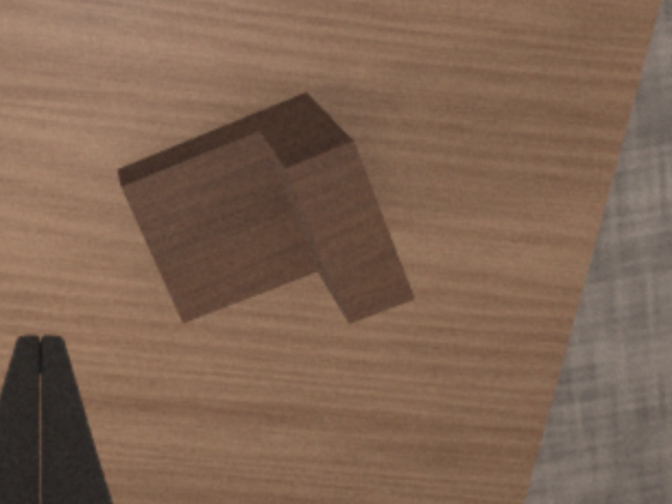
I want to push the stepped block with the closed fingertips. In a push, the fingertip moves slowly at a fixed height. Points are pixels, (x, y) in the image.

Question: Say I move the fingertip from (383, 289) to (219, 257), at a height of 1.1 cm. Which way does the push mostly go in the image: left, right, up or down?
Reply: left

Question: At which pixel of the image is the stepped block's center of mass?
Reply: (276, 209)

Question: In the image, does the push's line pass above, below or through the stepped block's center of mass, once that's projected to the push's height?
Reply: Below it

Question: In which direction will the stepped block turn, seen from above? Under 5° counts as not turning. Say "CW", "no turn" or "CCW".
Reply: CW
